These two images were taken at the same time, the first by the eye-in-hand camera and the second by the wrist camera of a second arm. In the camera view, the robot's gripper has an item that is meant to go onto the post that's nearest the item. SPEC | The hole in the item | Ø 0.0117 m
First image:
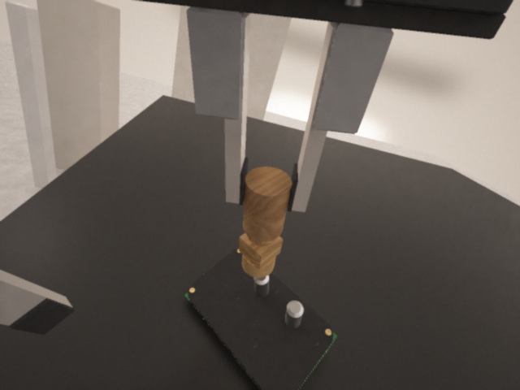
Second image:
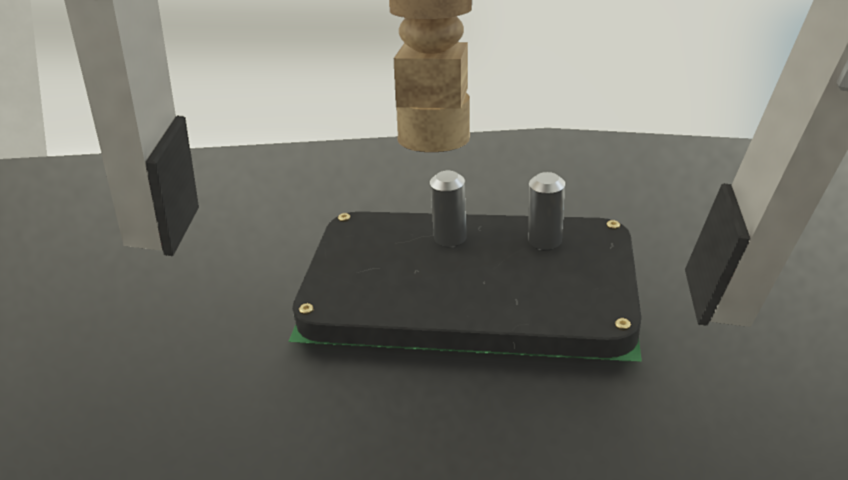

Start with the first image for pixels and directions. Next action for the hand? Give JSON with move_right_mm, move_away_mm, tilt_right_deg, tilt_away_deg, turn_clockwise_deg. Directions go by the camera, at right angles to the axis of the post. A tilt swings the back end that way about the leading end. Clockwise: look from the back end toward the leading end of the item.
{"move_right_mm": 1.8, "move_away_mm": -3.2, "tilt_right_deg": -6, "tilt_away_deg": -4, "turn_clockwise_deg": 0}
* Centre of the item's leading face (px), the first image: (258, 263)
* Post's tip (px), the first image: (261, 276)
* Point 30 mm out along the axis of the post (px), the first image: (260, 253)
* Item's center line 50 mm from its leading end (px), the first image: (264, 211)
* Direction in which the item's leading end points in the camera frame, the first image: [-0.08, 0.75, 0.66]
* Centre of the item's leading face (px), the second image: (433, 139)
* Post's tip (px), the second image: (446, 176)
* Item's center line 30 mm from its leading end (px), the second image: (431, 39)
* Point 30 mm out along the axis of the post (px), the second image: (442, 86)
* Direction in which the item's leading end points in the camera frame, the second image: [0.03, 0.87, 0.49]
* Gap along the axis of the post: 12 mm
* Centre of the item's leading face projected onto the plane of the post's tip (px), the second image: (436, 174)
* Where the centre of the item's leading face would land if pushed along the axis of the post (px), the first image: (258, 272)
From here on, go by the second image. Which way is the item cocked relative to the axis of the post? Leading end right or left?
Left
